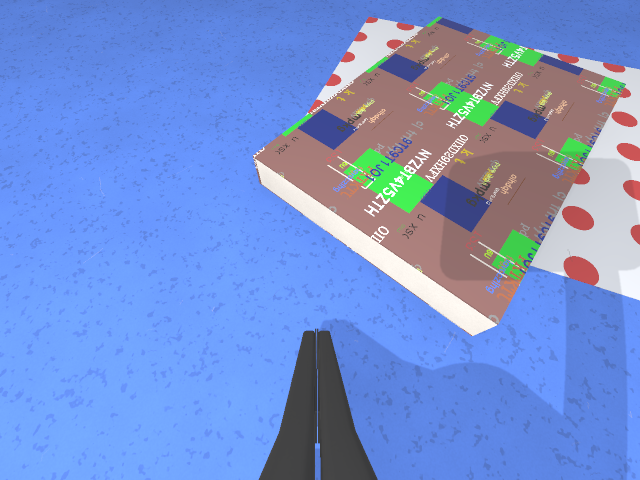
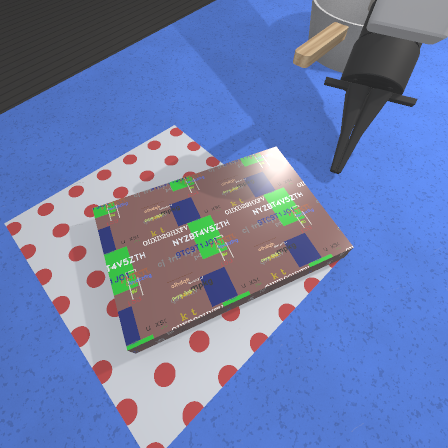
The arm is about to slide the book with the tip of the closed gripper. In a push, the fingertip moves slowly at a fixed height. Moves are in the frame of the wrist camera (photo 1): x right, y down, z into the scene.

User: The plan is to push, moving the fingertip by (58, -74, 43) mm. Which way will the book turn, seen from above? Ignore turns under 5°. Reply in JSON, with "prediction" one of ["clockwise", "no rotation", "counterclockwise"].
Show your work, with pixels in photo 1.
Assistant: The push goes from (316, 342) to (420, 184).
In photo 1, it goes mostly up.
The center of mass is at (450, 131).
The push's line passes through the center of mass.
Pushing up, through the center of mass, slides it with almost no turn.
Answer: {"prediction": "no rotation"}
